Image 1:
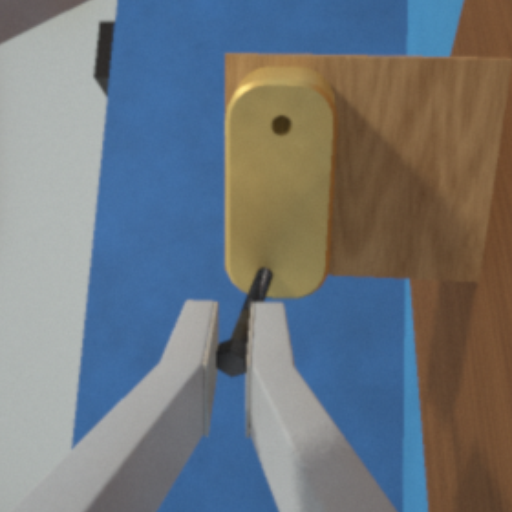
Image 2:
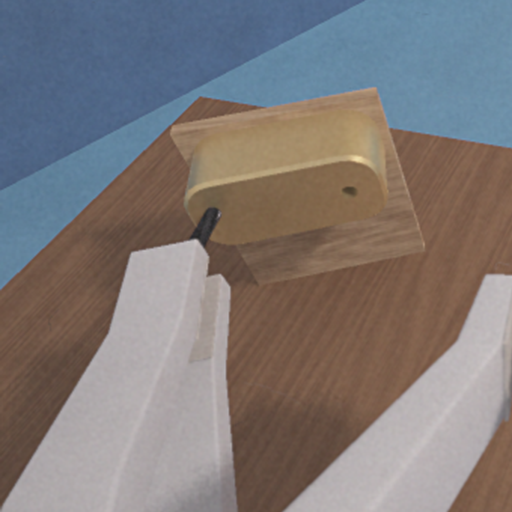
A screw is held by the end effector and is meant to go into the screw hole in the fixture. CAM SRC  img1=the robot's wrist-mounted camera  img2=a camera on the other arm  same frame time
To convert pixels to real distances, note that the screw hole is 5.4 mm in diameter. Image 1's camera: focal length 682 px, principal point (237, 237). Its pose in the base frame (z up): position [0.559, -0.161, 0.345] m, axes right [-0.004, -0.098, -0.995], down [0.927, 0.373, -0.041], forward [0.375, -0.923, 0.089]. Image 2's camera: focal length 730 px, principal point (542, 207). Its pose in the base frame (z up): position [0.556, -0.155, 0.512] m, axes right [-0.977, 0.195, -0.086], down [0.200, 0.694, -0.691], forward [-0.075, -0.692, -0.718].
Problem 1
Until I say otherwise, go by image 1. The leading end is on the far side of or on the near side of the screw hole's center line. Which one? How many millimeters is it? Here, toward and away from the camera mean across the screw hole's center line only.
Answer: Far side, 42 mm
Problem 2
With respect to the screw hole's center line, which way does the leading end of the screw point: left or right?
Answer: Right
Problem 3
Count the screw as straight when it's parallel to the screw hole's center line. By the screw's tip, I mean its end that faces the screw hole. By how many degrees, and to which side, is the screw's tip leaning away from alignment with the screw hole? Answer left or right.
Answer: 7 degrees, right
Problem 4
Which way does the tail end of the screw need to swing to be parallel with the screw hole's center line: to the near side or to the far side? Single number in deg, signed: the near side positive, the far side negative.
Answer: +11
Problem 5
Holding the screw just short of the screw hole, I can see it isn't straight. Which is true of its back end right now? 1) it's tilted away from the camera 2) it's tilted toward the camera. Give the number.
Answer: 1
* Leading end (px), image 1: (264, 274)
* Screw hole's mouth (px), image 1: (281, 125)
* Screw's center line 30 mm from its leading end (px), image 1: (239, 342)
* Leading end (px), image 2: (214, 212)
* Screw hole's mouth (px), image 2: (349, 192)
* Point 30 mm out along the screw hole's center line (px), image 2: (350, 261)
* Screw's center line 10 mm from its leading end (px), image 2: (202, 232)
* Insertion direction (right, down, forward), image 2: [-0.20, -0.69, 0.69]
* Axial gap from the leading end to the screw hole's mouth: 1 mm
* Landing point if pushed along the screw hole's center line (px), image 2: (214, 211)
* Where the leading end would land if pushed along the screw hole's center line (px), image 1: (265, 273)
